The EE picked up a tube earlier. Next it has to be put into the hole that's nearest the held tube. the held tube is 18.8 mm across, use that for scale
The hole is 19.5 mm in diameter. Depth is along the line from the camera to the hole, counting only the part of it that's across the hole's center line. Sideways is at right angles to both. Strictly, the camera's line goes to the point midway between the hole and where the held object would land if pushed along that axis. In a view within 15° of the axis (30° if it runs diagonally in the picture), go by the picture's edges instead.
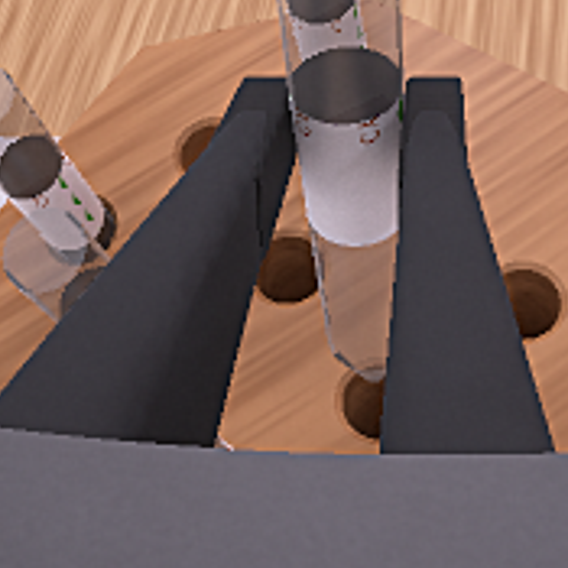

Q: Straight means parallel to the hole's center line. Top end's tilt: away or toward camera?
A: away
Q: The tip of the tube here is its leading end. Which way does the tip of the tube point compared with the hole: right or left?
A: Left
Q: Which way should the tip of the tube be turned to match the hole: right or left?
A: Right
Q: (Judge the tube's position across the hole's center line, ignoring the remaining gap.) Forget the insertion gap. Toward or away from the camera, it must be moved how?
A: Toward the camera
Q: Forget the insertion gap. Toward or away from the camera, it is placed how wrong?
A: Too far away from the camera
